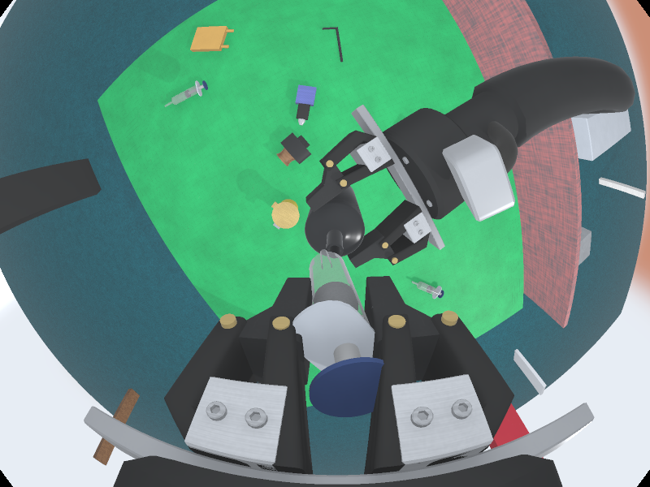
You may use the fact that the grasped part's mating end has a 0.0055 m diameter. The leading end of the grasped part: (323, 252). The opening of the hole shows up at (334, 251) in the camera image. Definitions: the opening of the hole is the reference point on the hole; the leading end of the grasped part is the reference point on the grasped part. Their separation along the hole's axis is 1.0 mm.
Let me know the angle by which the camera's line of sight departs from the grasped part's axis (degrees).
20°
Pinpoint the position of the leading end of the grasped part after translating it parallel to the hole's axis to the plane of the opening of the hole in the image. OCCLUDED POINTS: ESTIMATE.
(323, 252)
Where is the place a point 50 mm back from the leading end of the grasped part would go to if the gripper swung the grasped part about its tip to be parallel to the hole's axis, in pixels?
(318, 307)
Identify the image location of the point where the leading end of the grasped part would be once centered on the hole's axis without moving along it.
(334, 251)
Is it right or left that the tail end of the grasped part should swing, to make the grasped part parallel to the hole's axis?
left
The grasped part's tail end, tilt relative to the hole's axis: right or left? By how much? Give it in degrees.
right, 6°
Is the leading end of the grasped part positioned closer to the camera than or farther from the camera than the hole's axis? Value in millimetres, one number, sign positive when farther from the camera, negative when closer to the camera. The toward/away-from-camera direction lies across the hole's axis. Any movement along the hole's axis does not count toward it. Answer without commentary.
+1.0
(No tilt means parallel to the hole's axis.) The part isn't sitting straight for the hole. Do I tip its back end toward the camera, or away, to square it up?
Away
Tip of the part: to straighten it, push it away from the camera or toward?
Toward
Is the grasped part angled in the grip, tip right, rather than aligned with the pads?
no
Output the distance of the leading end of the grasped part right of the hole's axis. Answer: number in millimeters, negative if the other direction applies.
-6.3
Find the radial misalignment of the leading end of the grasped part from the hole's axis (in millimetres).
6.4 mm
